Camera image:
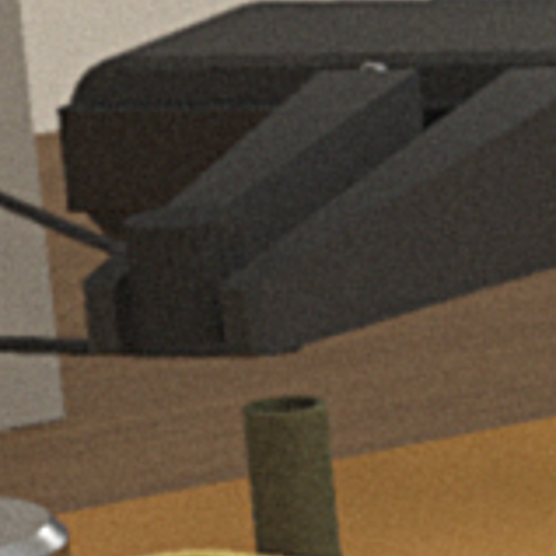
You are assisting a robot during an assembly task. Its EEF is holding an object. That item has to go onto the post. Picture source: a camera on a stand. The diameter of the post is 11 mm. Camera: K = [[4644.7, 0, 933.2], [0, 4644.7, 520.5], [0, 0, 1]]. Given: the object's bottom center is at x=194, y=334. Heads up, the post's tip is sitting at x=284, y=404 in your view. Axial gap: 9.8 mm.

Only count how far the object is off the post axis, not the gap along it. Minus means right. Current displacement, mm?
10.5 mm

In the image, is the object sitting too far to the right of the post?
No

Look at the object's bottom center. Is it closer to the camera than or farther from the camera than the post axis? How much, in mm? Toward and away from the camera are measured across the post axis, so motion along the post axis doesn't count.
farther, 2.3 mm

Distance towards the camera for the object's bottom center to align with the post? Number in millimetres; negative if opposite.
+2.3

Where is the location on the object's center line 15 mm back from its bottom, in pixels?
x=183, y=220

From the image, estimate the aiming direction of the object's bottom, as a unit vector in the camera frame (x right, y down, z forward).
[0.06, 0.97, 0.26]

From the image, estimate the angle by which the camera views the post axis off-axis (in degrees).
77 degrees

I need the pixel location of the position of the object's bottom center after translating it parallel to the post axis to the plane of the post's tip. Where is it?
x=202, y=408

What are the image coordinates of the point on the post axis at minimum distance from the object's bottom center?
x=277, y=331
